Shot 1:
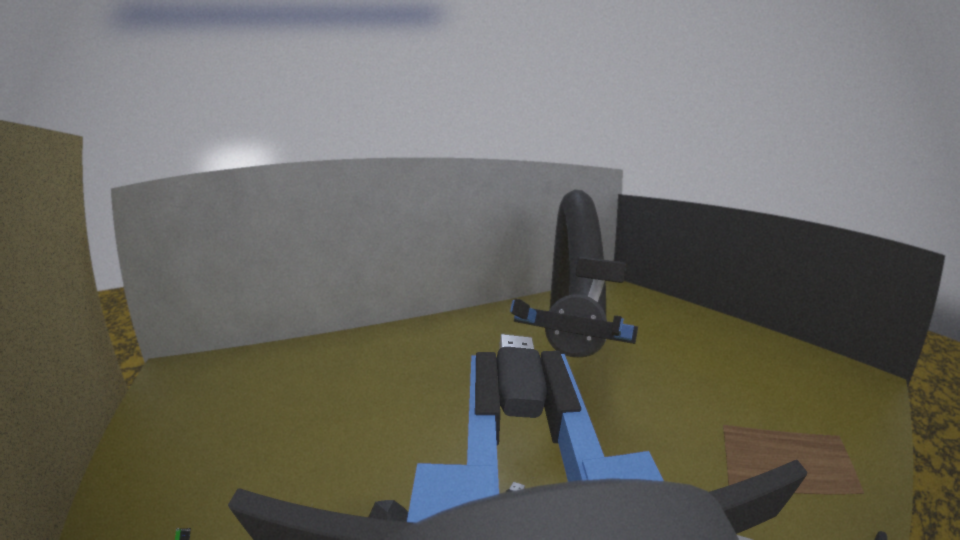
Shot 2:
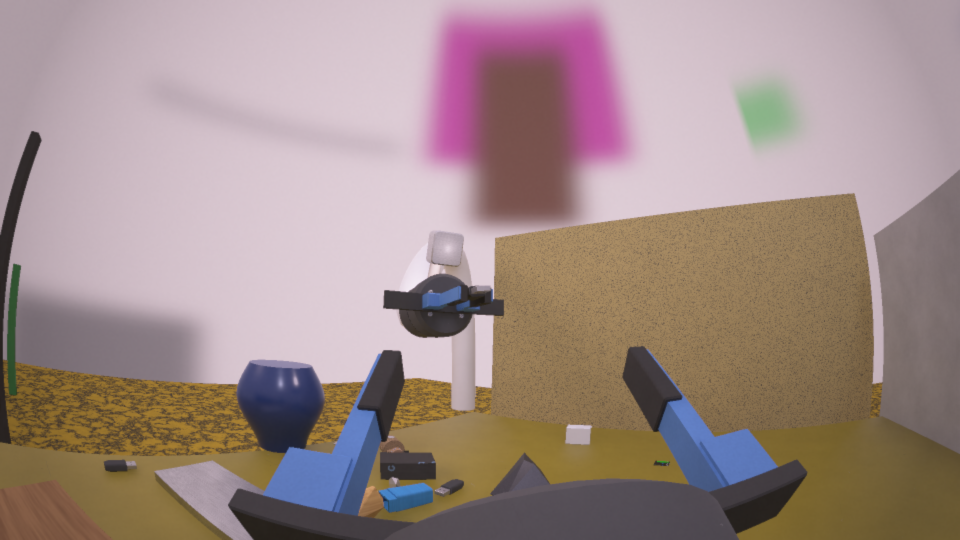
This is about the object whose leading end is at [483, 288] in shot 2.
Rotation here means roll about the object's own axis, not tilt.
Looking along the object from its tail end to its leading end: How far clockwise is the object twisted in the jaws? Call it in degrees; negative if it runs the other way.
7
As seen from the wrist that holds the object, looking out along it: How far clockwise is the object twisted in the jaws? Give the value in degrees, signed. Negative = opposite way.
7
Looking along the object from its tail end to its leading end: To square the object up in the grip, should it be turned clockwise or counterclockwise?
counterclockwise
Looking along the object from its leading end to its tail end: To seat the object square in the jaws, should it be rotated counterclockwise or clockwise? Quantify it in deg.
7° clockwise
